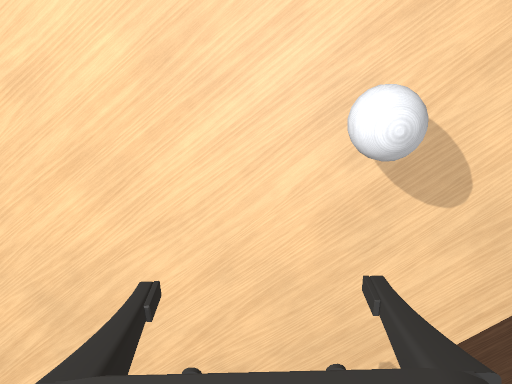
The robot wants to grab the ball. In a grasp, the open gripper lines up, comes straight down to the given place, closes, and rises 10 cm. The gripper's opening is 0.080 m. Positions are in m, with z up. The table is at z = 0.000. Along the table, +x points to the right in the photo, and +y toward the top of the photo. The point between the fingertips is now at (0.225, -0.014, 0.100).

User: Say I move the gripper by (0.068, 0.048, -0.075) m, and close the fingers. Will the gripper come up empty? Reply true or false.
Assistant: false

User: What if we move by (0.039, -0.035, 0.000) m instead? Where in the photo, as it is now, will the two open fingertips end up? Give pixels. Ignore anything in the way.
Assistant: (259, 354) and (444, 350)

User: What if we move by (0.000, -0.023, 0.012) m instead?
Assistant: (159, 355) and (363, 350)

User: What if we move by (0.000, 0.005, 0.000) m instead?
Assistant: (158, 277) and (362, 272)

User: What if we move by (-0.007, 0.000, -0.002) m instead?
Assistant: (145, 284) and (343, 279)
